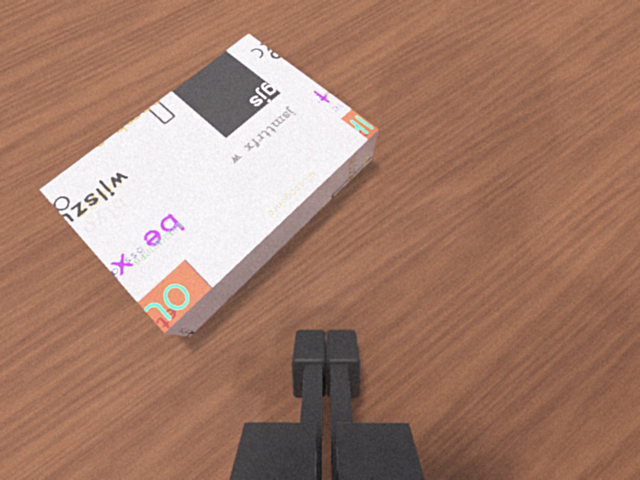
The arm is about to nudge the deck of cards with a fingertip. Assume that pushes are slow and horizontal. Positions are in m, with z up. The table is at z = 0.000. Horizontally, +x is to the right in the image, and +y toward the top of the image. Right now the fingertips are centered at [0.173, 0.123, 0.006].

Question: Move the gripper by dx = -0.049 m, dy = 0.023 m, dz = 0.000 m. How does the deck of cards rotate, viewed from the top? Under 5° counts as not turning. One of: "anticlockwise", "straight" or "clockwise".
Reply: clockwise

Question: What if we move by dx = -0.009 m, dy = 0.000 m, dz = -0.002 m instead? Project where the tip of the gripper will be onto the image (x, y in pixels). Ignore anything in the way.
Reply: [297, 346]
